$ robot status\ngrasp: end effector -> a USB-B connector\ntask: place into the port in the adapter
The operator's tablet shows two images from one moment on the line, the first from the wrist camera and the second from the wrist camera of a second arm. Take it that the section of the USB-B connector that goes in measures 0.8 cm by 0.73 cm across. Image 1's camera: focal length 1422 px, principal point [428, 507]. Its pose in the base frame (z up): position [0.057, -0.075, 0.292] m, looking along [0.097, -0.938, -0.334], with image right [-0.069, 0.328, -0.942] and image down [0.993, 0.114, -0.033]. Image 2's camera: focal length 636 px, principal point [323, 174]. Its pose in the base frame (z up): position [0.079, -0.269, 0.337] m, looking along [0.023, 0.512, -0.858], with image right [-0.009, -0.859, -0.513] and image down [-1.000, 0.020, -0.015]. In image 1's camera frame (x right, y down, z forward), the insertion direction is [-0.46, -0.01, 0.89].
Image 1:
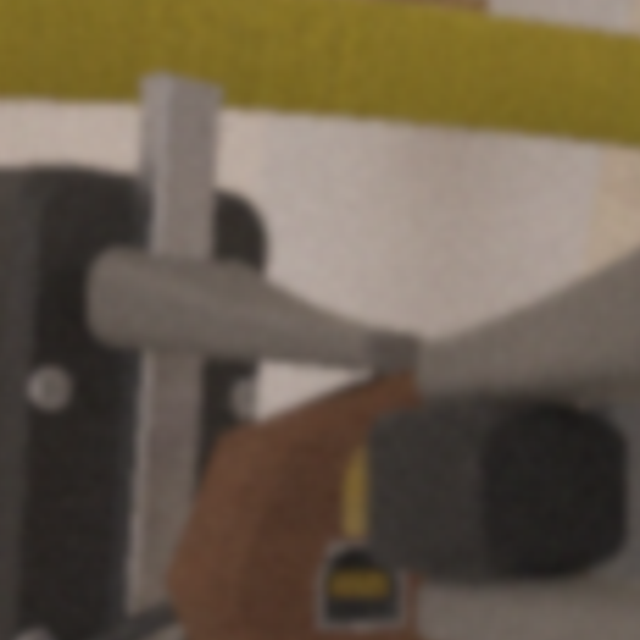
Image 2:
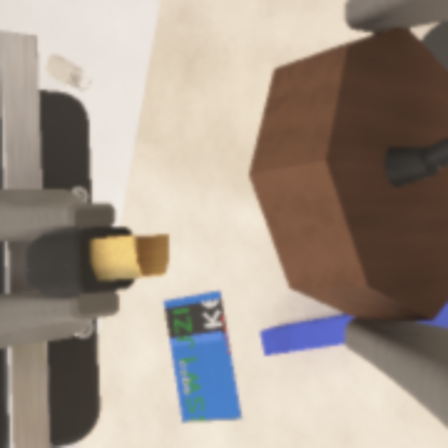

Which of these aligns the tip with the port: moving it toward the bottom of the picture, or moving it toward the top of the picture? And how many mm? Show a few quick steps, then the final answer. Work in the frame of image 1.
Tip at [390, 490], port at [361, 585]
Gap along the axis ≈ 28.4 mm
Pushed straight in, it lands at [268, 490]
Its miss has a component of 88.0 px toward the top of the picture
Scale that way ≈ 9.72 px/mm
Offset = 88.0 / 9.72 = 9.1 mm
Answer: 9.1 mm down
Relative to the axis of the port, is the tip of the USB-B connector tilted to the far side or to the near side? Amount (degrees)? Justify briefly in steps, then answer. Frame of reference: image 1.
Tip at [390, 490]
30 mm back along its center line: [556, 491]
If it were straight, that would be at [593, 489]
The difference has a component of 35.7 px to the near side
At about 13.34 px/mm, that's 35.7 / 13.34 = 2.7 mm
Its back end leans asin(2.7 / 30) = 5° that way, so its tip points to the far side
Answer: 5° to the far side
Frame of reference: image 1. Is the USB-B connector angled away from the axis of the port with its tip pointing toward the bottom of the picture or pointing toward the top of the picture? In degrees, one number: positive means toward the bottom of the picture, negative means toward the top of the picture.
-1
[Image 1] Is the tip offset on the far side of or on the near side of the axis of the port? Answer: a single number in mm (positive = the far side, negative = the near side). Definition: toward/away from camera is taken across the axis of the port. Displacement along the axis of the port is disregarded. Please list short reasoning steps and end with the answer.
Image 1: tip at [390, 490], port at [361, 585]
Image 2: tip at [153, 255], port at [311, 180]
Let g be the gap along the axis, d the offset away from image 1's camera, and s the offset downward in image 1
s ≈ -9.1 mm
In image 1 it looks 1.2 mm out along the axis: 0.42 g + 0.91 d + 0.07 s = 1.2
In image 2 it looks 29.2 mm out along the axis: 0.77 g - 0.63 d - 0.02 s = 29.2
Solving: g = 28.6 mm, d = -11.2 mm
Answer: -11.2
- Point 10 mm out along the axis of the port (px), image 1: [403, 591]
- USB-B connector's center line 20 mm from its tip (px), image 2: [81, 261]
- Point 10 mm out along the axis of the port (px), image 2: [266, 187]
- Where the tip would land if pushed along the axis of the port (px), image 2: [271, 245]
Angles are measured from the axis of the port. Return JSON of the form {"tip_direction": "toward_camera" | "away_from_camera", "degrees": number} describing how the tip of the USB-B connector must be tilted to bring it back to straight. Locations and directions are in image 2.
{"tip_direction": "toward_camera", "degrees": 5}
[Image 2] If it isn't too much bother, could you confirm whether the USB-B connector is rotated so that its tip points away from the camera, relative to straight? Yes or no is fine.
Yes
